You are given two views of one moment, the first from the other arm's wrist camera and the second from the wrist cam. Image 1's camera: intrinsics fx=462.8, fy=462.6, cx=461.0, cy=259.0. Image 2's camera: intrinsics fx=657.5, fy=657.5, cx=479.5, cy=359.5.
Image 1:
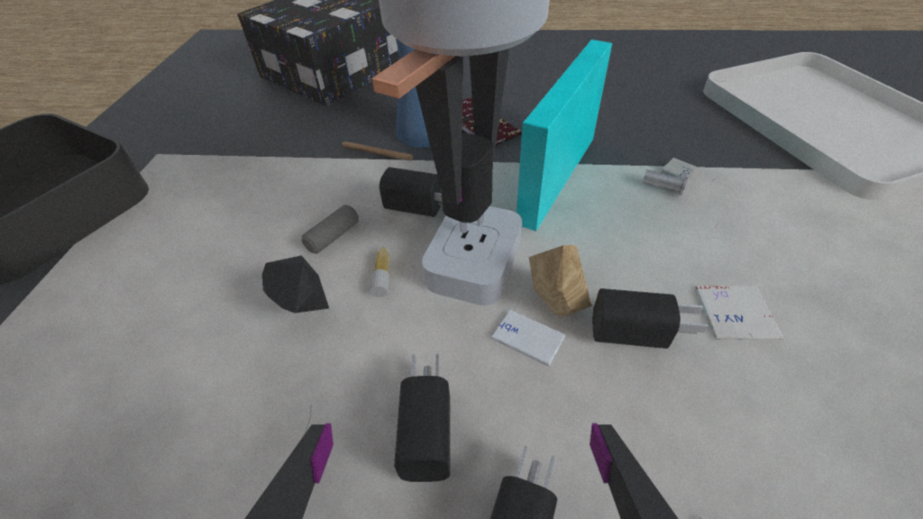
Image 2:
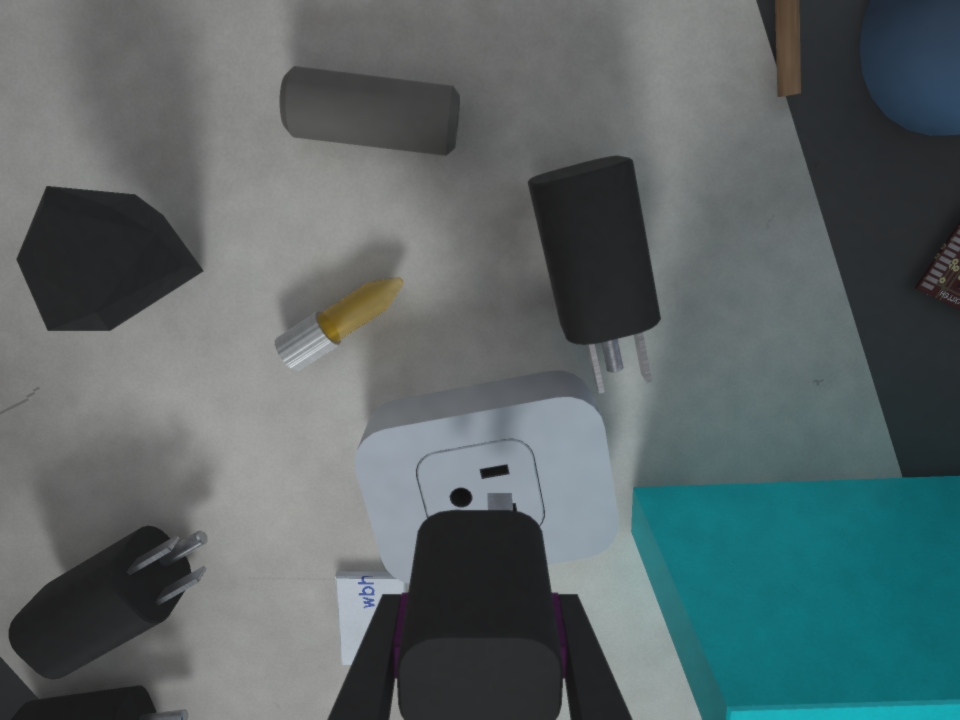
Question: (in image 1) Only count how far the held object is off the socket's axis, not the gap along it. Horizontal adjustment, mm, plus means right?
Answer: 2 mm
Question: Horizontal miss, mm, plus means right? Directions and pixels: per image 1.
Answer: -2 mm
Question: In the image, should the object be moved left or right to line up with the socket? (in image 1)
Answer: Right
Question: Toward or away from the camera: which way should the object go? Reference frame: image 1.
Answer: Toward the camera
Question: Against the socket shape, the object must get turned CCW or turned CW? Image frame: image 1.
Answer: CCW
